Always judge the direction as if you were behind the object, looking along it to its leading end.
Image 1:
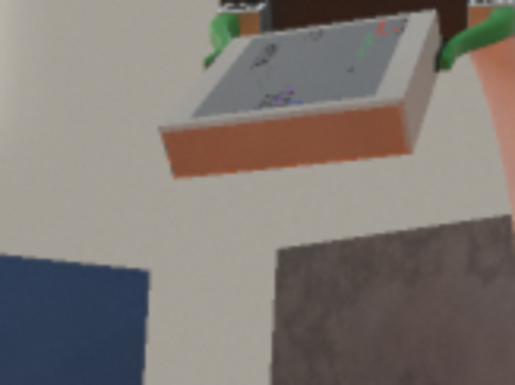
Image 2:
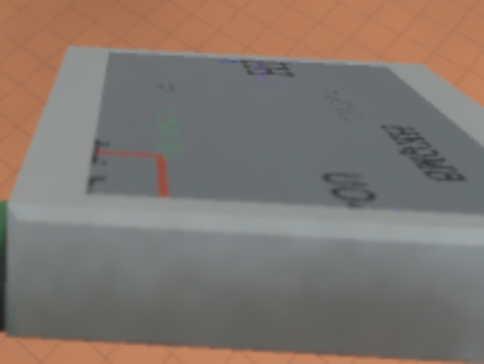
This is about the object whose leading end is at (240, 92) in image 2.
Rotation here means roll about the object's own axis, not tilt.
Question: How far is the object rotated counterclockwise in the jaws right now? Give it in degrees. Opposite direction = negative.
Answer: -6.5
